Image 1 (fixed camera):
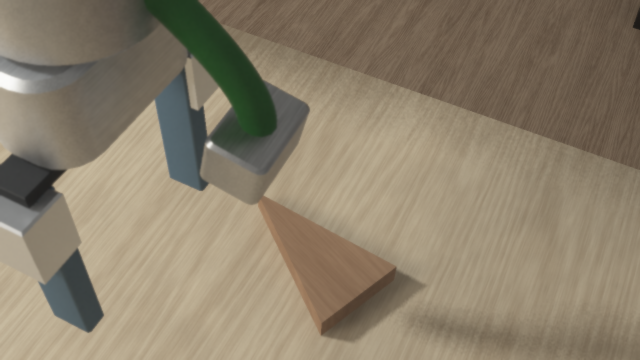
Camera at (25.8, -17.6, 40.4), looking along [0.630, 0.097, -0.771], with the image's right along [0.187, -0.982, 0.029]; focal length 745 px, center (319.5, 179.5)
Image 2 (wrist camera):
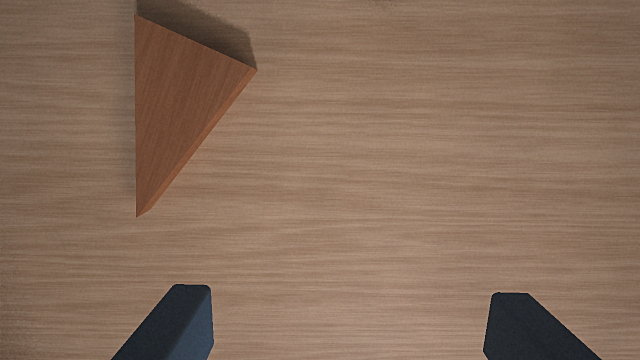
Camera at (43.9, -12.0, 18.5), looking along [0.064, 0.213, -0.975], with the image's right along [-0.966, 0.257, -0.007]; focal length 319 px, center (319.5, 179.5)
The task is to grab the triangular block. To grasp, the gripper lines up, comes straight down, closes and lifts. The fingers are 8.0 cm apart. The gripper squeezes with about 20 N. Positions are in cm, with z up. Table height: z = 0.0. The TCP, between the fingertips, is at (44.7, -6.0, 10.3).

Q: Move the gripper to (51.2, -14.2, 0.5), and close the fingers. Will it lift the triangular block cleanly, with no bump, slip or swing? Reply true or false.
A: true

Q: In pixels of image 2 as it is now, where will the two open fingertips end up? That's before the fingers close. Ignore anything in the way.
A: (110, 101) and (256, 105)

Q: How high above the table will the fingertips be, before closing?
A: 0.5 cm

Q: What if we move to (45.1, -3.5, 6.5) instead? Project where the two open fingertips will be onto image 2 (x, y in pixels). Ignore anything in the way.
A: (253, 310) and (440, 315)

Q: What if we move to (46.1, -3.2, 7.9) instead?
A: (224, 345) and (431, 350)

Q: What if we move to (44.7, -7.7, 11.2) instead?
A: (179, 283) and (494, 291)
